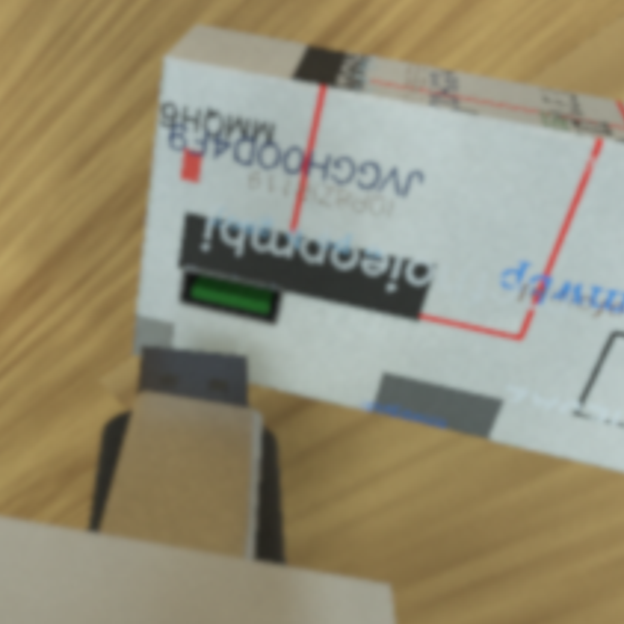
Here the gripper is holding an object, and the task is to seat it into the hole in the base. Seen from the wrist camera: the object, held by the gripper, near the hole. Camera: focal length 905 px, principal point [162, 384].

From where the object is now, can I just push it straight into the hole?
No. Tilt the object's tail end 13° left and 4° towards the camera, pivoting on its tip. Move the object 1.0 mm right and 2.7 mm towards the camera. Then slide it straight in.
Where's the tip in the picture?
[192, 363]
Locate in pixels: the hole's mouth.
[230, 296]
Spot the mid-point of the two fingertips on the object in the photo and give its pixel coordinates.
[182, 508]
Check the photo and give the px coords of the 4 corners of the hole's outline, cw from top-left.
[184, 269], [282, 290], [275, 324], [179, 302]
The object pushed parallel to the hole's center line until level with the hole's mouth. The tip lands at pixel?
[215, 311]
